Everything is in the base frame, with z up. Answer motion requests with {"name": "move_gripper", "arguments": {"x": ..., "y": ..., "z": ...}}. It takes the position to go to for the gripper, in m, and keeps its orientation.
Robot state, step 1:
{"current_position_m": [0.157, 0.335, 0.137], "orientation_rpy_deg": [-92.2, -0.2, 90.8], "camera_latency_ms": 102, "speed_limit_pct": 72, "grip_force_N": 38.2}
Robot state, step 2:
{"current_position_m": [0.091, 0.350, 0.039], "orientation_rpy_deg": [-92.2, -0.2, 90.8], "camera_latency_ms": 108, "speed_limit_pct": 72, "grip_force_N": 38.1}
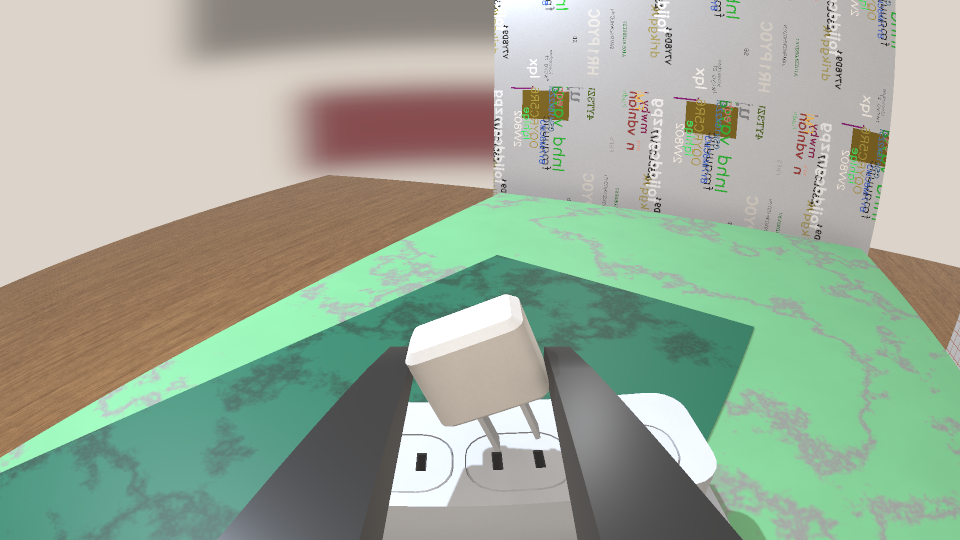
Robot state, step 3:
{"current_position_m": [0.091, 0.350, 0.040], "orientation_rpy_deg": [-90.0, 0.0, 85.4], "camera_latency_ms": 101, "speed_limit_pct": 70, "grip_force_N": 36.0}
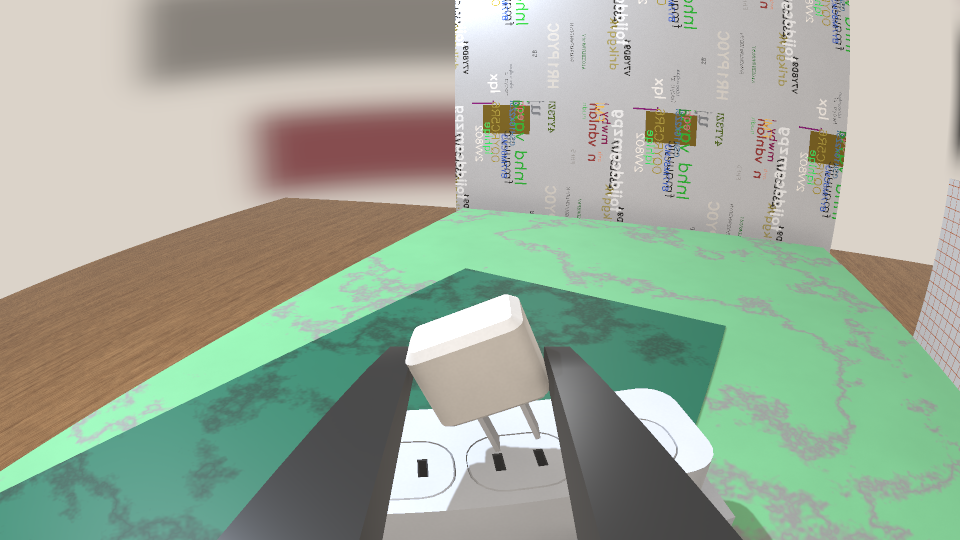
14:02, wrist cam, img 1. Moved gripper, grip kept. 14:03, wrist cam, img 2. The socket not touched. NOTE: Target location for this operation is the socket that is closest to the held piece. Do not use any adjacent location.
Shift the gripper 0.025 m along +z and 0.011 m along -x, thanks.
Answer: {"name": "move_gripper", "arguments": {"x": 0.080, "y": 0.350, "z": 0.065}}
